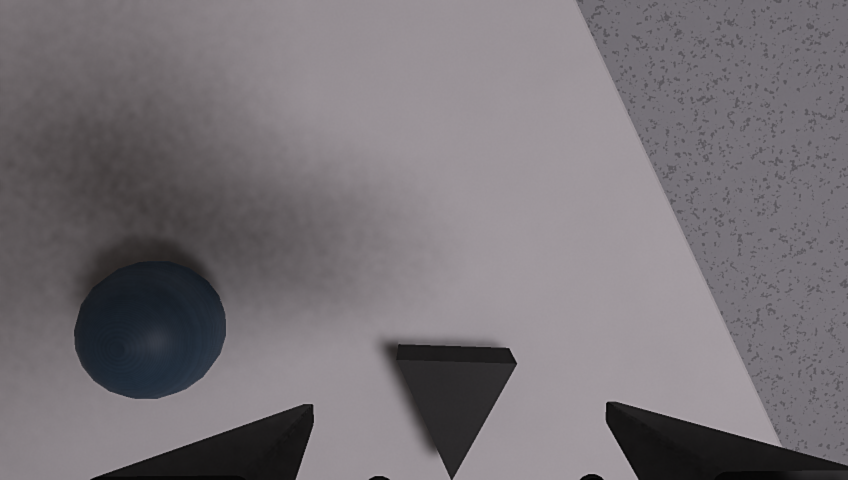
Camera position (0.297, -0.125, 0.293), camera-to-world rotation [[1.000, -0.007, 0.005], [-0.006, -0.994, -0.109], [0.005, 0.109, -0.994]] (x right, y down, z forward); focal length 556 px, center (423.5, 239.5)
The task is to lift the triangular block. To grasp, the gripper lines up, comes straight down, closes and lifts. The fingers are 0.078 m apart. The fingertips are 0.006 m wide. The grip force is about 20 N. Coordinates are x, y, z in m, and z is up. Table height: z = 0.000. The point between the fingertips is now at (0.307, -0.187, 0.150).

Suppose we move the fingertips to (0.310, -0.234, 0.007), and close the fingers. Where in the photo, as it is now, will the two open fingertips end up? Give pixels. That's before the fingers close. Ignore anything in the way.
(374, 386) and (520, 385)

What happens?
It's held firmly, and lifts cleanly.
